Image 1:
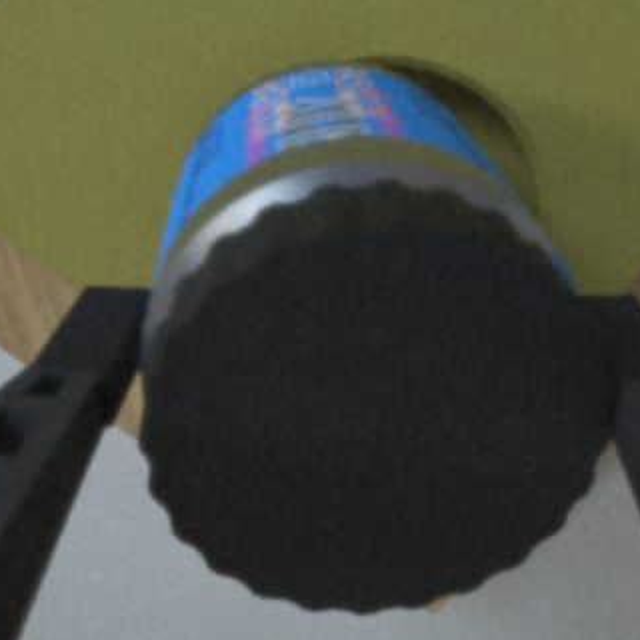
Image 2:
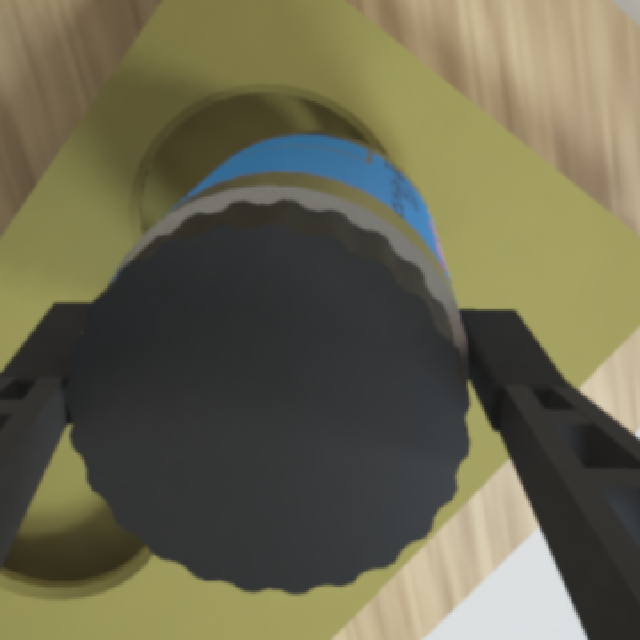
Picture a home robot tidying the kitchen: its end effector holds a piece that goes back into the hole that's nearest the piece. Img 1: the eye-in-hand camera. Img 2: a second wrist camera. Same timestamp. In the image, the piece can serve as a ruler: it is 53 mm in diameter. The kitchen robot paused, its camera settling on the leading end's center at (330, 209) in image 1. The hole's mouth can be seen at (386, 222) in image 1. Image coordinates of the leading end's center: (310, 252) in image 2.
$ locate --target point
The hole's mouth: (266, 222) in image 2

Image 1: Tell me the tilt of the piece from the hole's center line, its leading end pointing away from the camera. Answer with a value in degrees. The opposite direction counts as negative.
-2
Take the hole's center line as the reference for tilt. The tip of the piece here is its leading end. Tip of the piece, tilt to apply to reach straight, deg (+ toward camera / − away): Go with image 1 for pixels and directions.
-2°
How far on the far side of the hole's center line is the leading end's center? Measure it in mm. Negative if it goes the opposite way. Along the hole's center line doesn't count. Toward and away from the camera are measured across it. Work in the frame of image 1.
-4.4
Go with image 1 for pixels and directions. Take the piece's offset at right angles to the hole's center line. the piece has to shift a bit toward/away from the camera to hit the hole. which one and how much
away, 4.4 mm
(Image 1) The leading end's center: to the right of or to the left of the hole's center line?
Left
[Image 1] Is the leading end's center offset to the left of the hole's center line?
Yes
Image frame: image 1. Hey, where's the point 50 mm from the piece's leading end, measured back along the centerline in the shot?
(362, 354)
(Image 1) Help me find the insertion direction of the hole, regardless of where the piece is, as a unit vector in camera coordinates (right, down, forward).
[0.01, -0.29, 0.96]
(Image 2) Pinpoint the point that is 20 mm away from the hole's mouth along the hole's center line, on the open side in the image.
(263, 253)
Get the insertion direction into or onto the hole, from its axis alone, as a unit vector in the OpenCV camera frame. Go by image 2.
[0.01, -0.29, 0.96]
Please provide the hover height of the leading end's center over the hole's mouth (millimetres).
6.7 mm
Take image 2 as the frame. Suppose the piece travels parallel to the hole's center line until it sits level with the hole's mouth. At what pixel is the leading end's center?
(310, 242)
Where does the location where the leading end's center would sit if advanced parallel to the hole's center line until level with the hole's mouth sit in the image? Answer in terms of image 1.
(332, 197)
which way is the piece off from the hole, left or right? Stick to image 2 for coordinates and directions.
right
